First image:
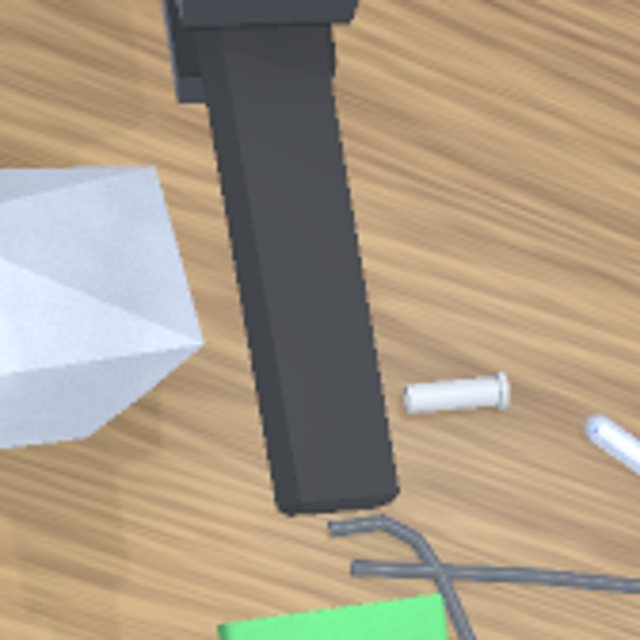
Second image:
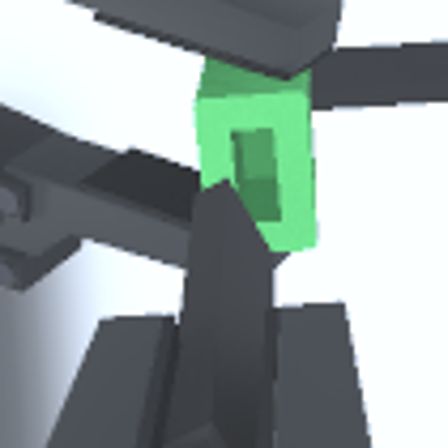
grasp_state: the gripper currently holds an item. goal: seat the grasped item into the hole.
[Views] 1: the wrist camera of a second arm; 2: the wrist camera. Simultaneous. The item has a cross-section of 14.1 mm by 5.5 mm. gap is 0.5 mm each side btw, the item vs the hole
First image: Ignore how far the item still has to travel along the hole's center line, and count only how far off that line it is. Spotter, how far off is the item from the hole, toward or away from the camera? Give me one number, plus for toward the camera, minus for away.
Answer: +3 mm
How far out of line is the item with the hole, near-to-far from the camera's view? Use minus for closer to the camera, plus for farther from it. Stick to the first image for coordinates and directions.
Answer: -3 mm
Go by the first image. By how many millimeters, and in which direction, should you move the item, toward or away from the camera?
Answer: 3 mm away from the camera
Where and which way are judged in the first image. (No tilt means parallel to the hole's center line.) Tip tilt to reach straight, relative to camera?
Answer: 2° away from the camera.
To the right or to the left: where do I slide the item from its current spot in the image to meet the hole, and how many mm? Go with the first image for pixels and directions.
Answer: To the left, 3 mm
